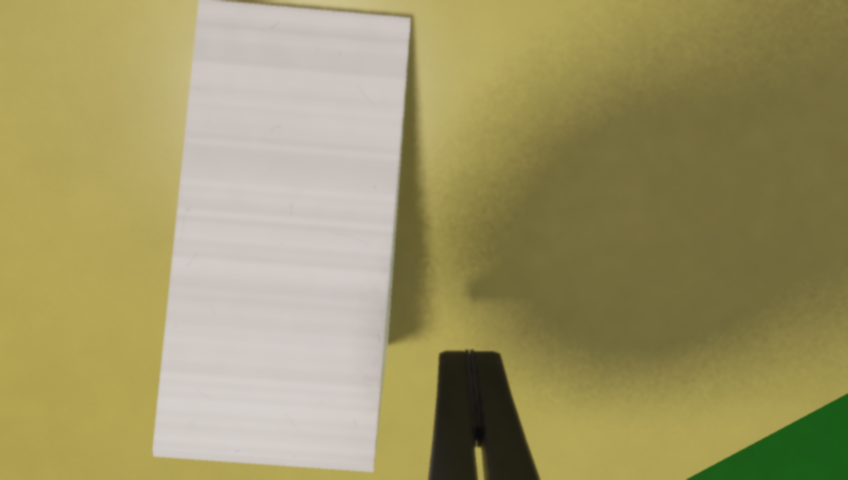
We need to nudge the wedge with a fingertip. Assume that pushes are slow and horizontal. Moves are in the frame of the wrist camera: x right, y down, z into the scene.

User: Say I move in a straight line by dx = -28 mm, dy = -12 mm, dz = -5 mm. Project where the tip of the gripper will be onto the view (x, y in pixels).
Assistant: (351, 312)

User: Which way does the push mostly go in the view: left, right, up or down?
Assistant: left

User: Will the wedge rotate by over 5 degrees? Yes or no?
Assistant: No

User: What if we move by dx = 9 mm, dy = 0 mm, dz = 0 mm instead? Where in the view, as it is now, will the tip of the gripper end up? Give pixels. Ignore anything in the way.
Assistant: (504, 358)

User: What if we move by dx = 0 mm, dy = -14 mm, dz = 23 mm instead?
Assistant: (463, 291)

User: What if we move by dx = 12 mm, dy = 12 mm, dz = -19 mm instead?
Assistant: (531, 433)
